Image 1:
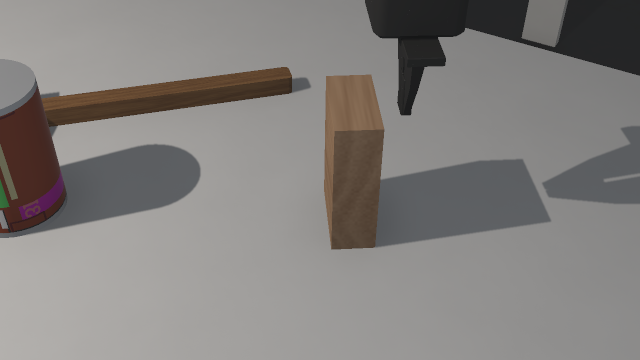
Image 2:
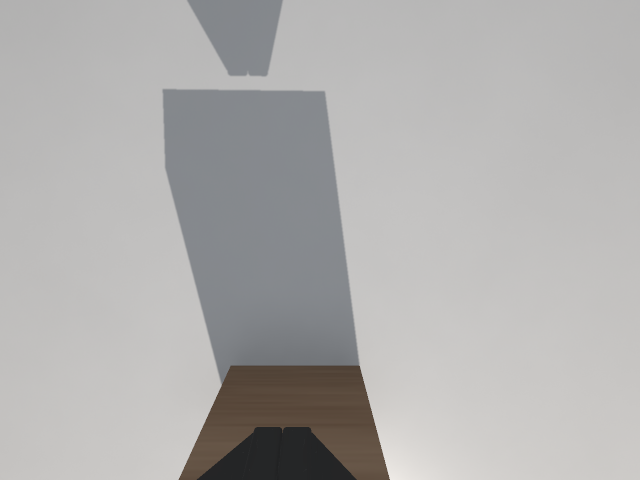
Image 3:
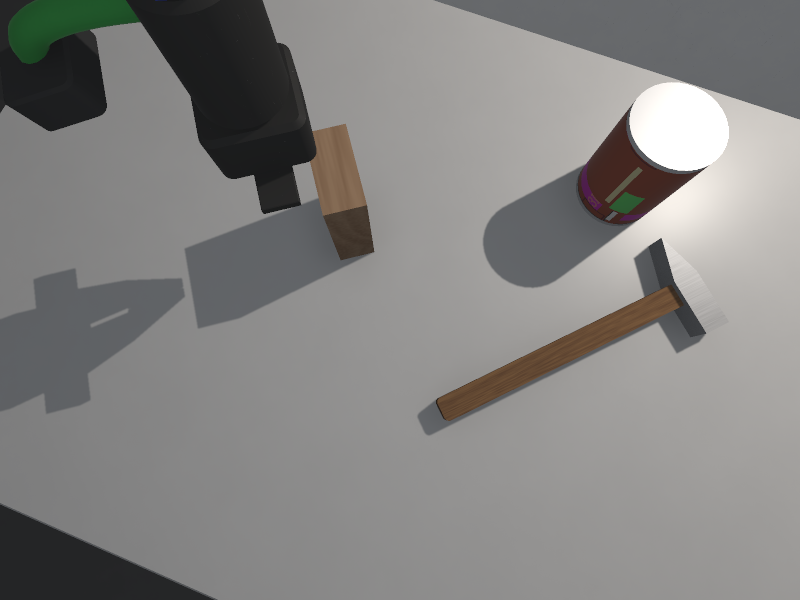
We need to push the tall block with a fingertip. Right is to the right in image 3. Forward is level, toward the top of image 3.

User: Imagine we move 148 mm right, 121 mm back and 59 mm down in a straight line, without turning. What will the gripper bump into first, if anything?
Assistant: The tall block
